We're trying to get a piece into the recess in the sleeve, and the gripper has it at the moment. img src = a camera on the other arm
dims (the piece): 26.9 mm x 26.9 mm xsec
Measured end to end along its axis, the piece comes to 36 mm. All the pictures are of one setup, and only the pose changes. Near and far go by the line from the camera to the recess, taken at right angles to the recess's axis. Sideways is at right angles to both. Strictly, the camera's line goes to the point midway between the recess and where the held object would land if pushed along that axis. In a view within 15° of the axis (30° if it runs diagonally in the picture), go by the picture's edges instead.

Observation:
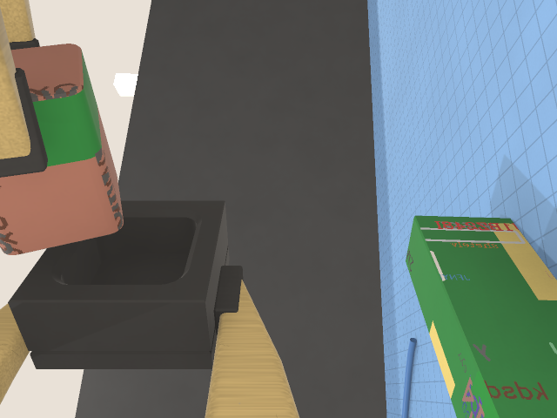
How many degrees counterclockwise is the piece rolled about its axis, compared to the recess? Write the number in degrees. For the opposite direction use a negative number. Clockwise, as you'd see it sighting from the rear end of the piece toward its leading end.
19
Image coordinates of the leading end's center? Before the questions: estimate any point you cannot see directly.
(65, 209)
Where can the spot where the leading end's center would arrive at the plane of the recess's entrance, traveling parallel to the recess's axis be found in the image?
(75, 242)
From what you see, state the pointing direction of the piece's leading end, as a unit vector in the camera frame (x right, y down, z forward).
[0.00, 0.76, 0.65]

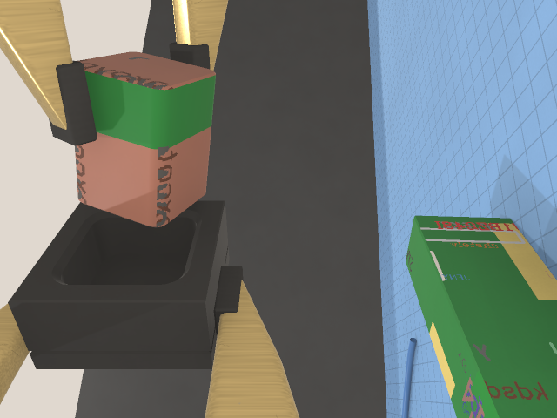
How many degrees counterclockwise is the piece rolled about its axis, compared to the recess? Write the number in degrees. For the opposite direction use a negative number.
-21
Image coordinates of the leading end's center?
(145, 196)
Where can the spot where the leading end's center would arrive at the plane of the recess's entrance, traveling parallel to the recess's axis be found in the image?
(148, 212)
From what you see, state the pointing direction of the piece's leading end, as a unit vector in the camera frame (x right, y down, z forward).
[-0.15, 0.87, 0.47]

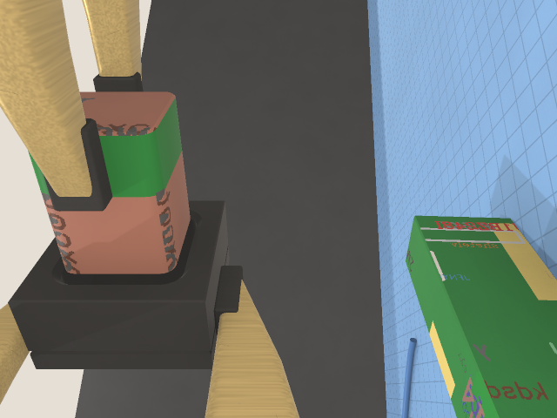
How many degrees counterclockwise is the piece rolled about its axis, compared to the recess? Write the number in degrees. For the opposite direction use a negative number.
0
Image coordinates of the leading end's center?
(133, 242)
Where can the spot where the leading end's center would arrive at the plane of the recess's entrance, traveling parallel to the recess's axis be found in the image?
(133, 242)
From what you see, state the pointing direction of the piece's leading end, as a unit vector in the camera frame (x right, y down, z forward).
[0.00, 0.85, 0.53]

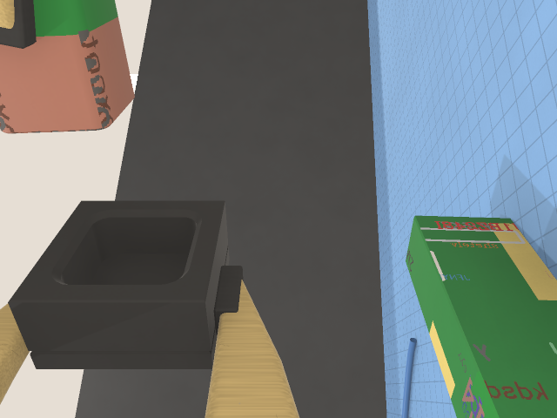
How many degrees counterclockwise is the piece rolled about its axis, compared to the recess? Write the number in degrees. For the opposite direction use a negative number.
0
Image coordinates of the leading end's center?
(73, 113)
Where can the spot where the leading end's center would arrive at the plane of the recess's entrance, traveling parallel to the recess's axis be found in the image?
(96, 207)
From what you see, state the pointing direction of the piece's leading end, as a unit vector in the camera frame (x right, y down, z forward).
[0.04, 0.85, 0.52]

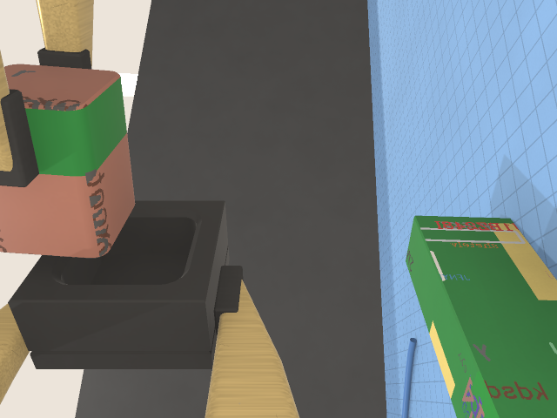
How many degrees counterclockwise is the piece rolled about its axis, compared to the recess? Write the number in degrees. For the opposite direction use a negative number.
-1
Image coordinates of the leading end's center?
(70, 224)
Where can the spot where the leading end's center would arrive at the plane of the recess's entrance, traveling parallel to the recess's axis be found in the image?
(76, 244)
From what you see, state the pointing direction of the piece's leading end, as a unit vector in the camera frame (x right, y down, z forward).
[-0.07, 0.85, 0.53]

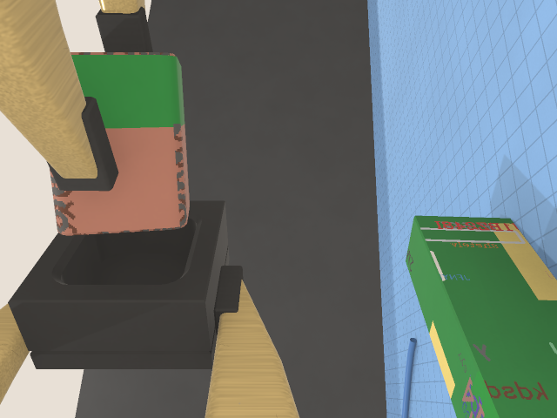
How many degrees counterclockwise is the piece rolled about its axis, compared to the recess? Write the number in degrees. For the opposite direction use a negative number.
9
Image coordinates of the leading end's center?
(131, 218)
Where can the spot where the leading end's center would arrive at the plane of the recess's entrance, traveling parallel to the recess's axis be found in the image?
(139, 257)
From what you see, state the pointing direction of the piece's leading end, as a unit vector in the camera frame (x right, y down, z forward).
[0.02, 0.98, 0.21]

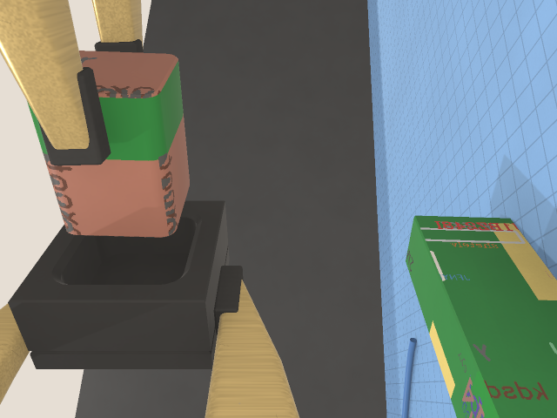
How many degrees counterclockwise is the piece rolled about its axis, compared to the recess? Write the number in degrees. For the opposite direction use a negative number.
0
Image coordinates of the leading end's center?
(133, 205)
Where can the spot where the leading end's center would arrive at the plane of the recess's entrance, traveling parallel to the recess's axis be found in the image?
(137, 230)
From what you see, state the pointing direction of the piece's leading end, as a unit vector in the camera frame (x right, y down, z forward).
[-0.04, 0.81, 0.59]

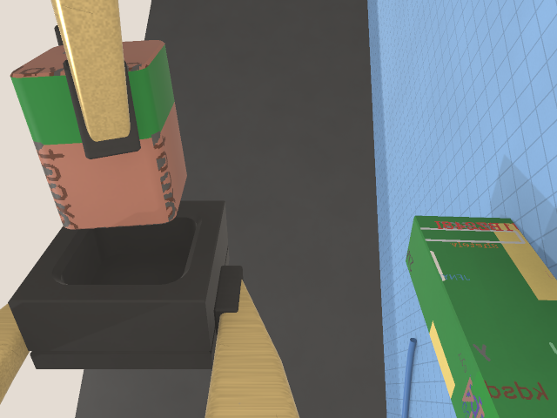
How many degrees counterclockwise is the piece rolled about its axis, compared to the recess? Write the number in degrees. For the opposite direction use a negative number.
3
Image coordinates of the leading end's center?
(130, 198)
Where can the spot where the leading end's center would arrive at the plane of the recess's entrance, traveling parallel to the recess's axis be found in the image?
(137, 233)
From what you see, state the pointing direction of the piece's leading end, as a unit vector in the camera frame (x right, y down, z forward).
[0.04, 0.85, 0.53]
